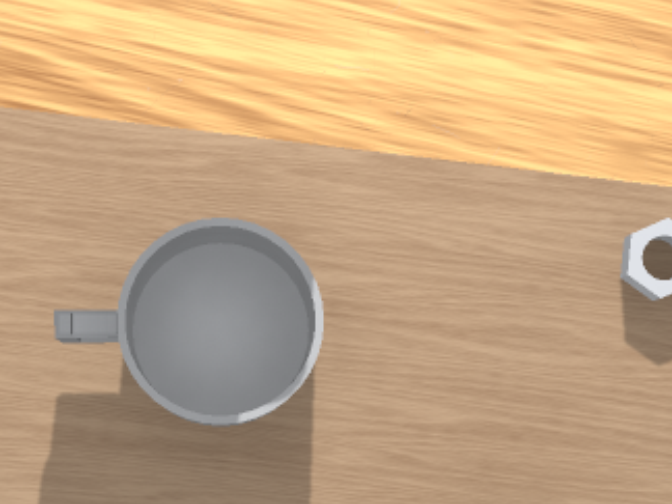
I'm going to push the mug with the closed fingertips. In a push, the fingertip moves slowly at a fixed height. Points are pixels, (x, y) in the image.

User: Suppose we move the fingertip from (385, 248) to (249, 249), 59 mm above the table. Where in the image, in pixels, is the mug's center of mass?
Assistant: (207, 327)

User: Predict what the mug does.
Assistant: It slides, and turns counterclockwise by about 20° (seen from above).
